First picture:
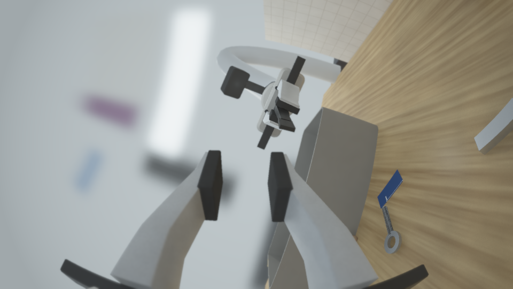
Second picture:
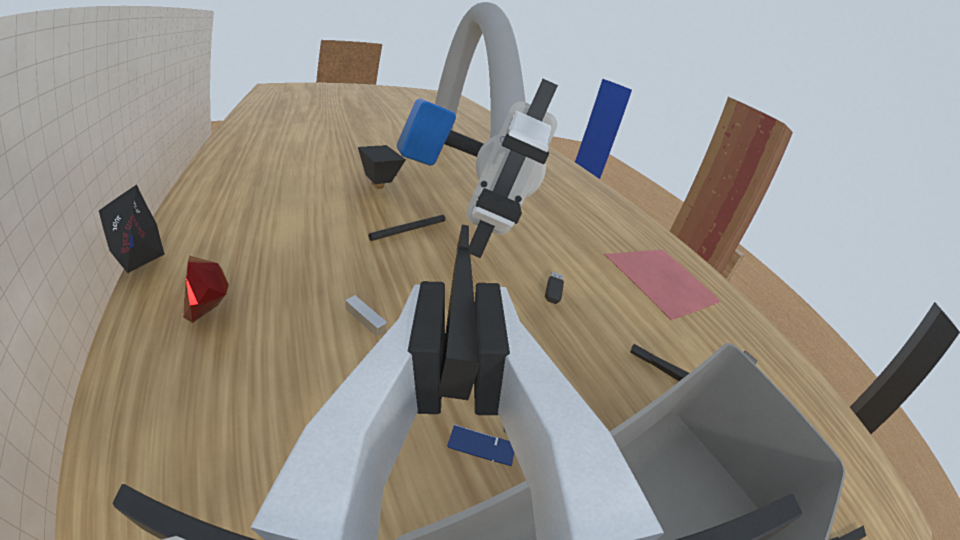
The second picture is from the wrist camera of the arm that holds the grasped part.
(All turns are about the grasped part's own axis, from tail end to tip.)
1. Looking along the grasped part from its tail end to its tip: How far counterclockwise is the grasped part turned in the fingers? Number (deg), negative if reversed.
-10
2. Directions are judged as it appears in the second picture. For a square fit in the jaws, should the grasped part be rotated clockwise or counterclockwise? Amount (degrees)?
counterclockwise, 10°
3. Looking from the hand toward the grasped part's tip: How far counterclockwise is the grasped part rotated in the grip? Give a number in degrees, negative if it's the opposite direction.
-10
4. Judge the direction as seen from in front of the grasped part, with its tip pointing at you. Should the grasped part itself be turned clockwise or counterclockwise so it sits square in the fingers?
clockwise
